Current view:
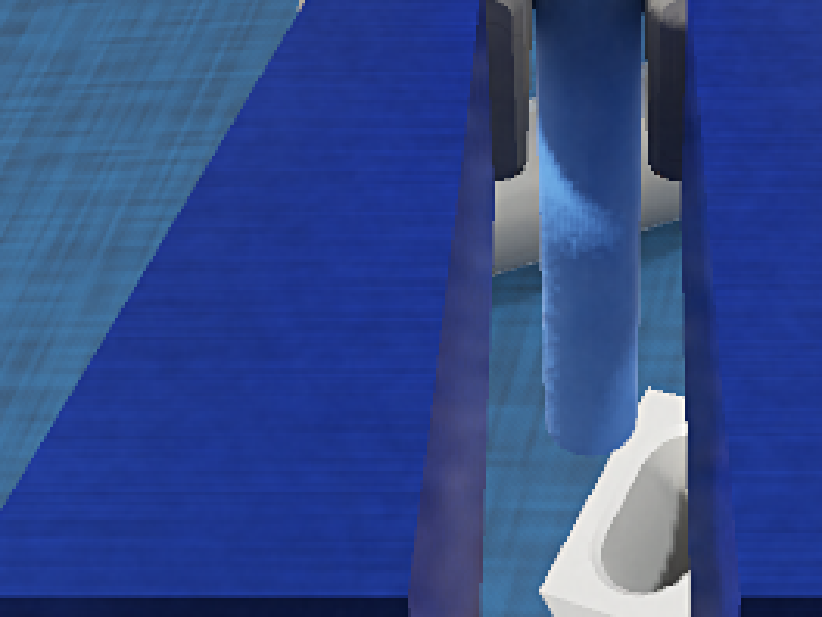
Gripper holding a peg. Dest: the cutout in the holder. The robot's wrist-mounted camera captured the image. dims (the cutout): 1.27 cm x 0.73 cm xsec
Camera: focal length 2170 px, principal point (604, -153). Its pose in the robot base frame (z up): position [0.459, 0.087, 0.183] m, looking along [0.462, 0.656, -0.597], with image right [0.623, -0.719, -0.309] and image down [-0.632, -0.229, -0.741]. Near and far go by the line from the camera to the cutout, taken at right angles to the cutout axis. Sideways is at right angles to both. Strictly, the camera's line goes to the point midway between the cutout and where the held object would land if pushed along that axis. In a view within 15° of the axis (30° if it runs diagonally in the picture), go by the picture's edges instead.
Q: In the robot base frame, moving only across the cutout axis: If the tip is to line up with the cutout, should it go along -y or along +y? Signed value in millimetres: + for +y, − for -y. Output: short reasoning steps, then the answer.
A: Move right ≈ 0.7 mm, along [0.89, -0.45, 0.00]
Move farther from the camera ≈ 1.1 mm, along [0.45, 0.89, 0.00]
y: 0.7 × -0.45 + 1.1 × 0.89 = 0.7 mm
Answer: 0.7
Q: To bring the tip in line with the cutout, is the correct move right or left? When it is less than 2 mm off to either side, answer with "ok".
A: ok
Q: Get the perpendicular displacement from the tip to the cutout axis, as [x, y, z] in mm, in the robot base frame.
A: [1.1, 0.6, 0.0]
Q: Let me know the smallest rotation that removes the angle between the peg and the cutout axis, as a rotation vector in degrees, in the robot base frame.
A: [-13, -12, 0]
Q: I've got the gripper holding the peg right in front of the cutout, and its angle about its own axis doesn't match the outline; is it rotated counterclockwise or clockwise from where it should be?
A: It's rotated 28° counterclockwise from where it should be.
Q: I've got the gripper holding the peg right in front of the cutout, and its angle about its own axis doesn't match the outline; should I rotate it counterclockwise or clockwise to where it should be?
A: Rotate it 28° clockwise.
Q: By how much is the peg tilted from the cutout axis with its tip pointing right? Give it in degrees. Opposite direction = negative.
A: -17
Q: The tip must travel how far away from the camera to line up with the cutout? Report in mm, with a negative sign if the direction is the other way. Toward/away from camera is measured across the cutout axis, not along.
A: 1.1
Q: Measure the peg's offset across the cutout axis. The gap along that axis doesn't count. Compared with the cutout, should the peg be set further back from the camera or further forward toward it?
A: Further back
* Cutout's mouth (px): (665, 506)
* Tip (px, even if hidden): (591, 389)
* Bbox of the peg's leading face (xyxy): [555, 328, 627, 453]
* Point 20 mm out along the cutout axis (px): (574, 332)
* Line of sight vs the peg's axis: 38°
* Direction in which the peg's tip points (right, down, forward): [0.00, 0.79, 0.62]
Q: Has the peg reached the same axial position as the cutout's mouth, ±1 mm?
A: No
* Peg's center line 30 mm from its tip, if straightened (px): (426, 76)
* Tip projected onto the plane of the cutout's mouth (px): (662, 523)
